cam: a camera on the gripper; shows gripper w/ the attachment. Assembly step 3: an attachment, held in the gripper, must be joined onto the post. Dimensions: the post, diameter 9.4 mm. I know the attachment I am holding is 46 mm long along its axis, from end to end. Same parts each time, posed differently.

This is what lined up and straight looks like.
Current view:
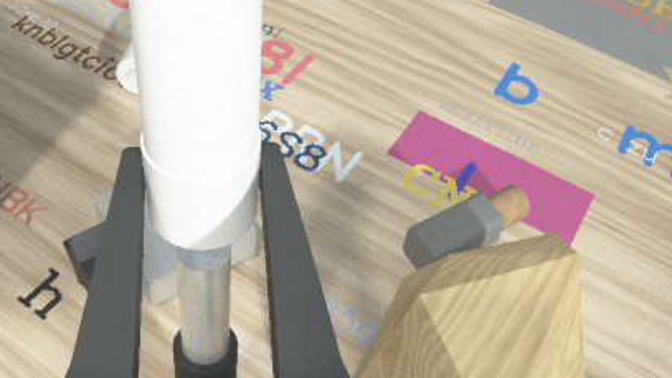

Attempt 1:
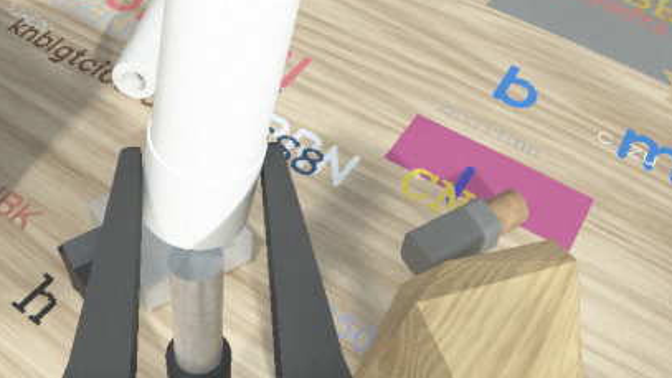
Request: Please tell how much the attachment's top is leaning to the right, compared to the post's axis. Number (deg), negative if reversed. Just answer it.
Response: +8
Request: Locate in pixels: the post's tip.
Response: (195, 258)

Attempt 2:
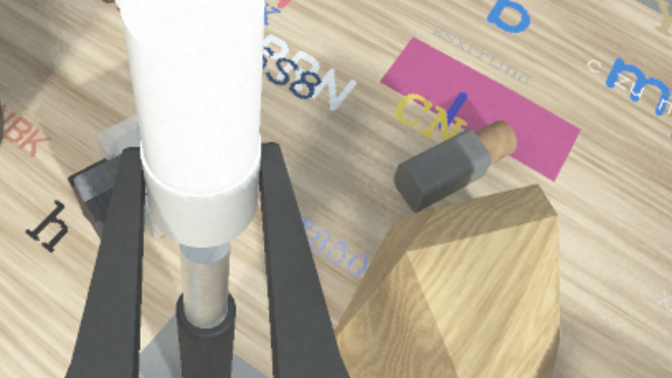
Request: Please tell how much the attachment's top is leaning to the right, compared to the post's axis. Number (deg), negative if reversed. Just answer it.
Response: -1
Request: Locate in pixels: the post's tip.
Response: (204, 241)
